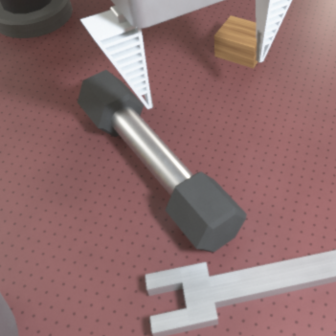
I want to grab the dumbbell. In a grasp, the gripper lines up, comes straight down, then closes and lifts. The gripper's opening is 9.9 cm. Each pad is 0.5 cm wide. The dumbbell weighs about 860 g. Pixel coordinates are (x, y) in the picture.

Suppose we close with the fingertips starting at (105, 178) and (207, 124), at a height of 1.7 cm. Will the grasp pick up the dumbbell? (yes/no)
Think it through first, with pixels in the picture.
Way in: clear.
The fingers overlap it by 1.5 cm from their tips.
Width at the pads: 2.3 cm
Once gripped, the pads press on it head-on.
Weight: about 860 g
Center of mass: (153, 152), 0.2 cm horizontally from the middle of where it's gripped
The pads can hold that.
Answer: yes
